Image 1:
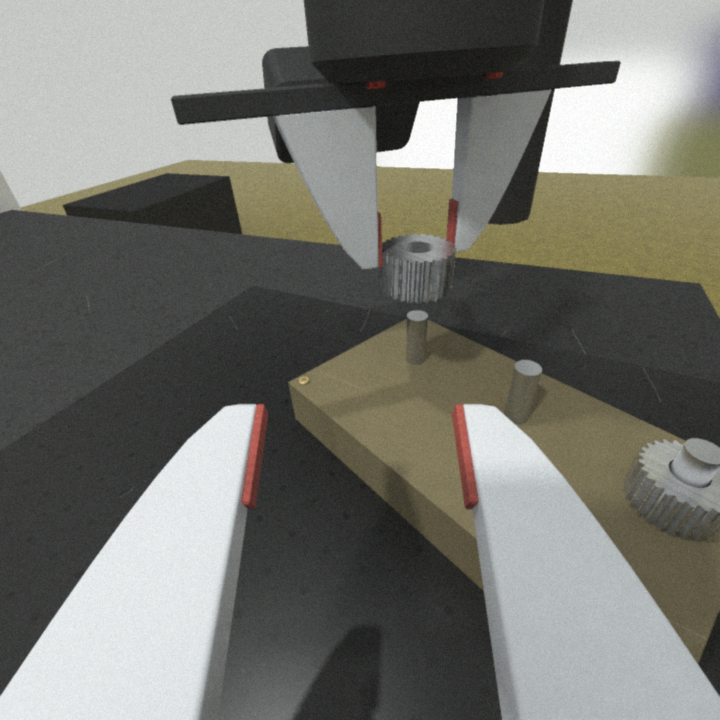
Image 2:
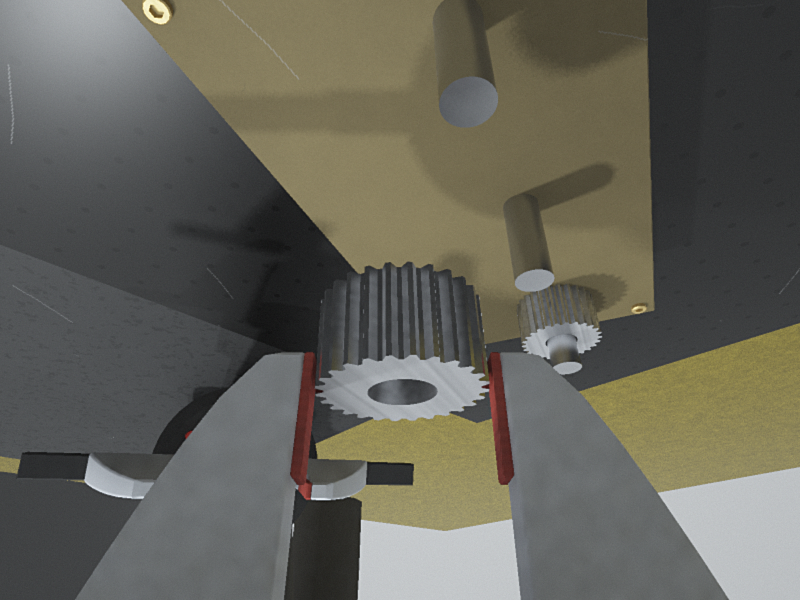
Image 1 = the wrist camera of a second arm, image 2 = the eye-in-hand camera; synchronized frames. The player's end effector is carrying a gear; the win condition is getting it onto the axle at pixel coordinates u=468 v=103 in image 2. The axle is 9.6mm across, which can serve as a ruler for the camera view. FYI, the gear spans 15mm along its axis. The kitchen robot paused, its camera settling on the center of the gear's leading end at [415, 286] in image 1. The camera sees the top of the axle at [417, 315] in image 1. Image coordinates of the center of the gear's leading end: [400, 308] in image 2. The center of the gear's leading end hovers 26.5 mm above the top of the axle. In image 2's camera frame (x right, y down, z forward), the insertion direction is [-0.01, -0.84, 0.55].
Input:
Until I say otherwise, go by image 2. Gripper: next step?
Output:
Shift the gear 13.3 mm to the right and 19.6 mm nearer to the camera. Then guide it straight on.
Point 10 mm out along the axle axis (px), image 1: [418, 296]
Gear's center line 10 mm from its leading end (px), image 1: [417, 260]
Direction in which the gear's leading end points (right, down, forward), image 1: [0.03, 0.80, 0.61]
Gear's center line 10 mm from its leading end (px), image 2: [401, 362]
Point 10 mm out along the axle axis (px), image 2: [473, 144]
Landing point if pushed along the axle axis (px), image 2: [399, 194]
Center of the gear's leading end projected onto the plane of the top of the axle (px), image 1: [413, 344]
